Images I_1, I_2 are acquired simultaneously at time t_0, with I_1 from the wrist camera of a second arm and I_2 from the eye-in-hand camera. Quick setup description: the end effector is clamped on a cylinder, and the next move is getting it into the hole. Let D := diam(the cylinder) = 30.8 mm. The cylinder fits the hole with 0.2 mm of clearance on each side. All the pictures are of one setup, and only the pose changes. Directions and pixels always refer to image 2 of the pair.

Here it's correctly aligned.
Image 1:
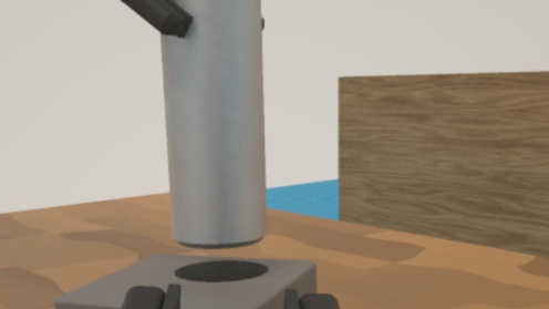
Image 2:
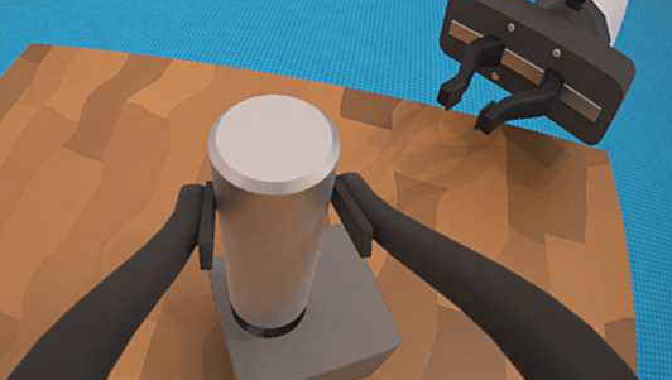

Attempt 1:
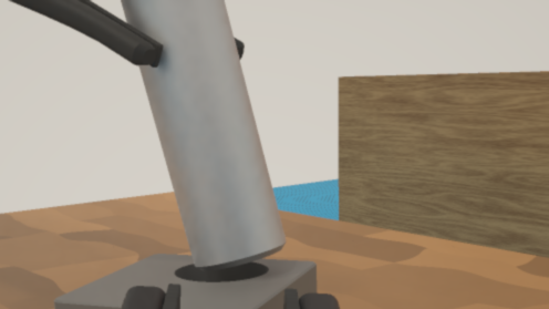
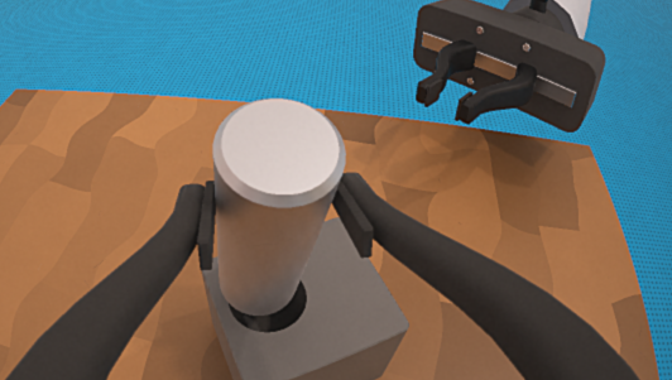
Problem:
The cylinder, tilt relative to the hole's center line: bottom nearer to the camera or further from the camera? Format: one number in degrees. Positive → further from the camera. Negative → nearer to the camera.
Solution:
13
